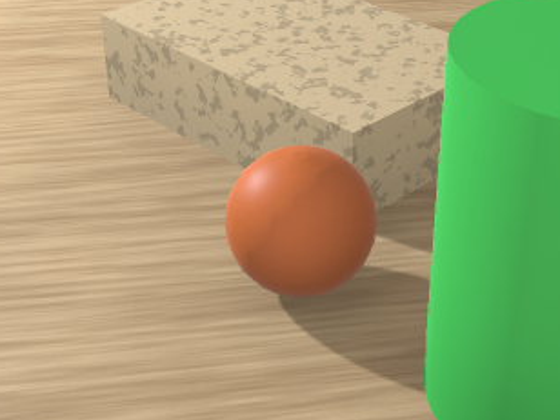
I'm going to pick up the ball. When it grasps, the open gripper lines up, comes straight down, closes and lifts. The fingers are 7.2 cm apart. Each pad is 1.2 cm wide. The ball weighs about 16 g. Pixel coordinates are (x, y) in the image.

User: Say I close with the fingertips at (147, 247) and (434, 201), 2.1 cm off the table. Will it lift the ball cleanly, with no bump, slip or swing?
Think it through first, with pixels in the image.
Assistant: Way in: clear.
The fingers overlap it by 1.7 cm from their tips.
Width at the pads: 3.6 cm
Once gripped, the pads press on it about 10° from head-on.
Weight: about 16 g
Center of mass: (301, 221), 0.4 cm horizontally from the middle of where it's gripped
The pads can hold that.
Answer: Yes
